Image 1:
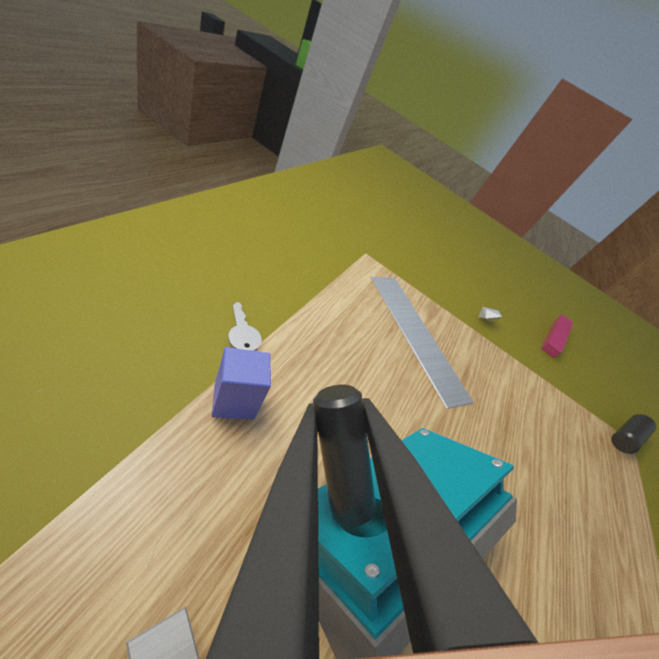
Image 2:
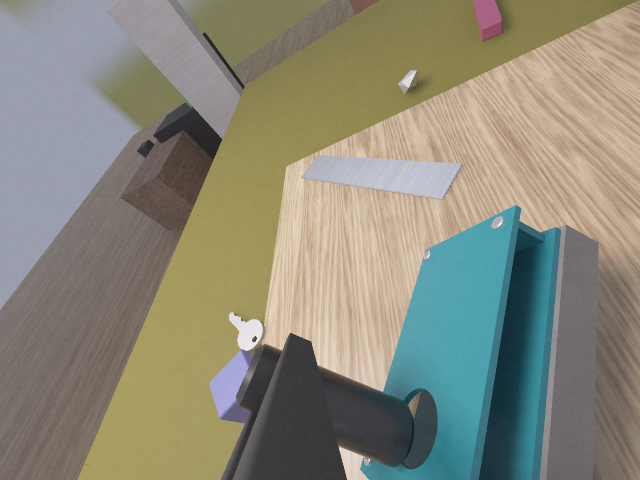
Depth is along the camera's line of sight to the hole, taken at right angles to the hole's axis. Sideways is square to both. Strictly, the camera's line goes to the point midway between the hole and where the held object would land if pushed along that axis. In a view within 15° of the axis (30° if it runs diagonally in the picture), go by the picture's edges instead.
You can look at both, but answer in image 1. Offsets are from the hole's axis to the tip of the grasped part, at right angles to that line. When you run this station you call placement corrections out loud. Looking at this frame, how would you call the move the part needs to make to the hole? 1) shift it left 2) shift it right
2

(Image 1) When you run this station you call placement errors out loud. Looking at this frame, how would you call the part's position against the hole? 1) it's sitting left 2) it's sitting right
1

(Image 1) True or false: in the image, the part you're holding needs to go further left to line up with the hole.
False

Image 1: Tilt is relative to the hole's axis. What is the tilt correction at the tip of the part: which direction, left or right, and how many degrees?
Left, 3.6°

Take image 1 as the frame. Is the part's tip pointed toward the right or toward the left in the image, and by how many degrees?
Toward the right, 3.6°

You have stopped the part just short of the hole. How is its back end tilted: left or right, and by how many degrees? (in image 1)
Left, 3.6°

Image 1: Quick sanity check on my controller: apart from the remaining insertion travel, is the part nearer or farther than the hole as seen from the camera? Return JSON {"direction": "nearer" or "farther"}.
{"direction": "nearer"}
